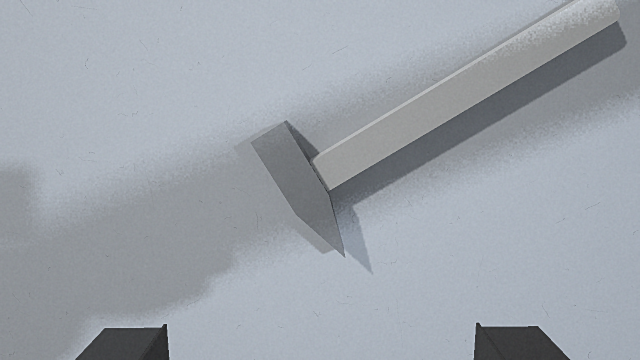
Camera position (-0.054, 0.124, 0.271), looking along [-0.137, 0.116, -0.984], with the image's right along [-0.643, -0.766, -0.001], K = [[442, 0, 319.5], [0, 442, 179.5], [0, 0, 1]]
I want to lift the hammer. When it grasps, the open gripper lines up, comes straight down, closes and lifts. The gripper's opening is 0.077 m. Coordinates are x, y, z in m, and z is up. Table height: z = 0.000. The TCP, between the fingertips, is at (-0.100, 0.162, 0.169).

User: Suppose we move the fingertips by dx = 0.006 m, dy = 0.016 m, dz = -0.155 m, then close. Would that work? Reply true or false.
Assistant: true
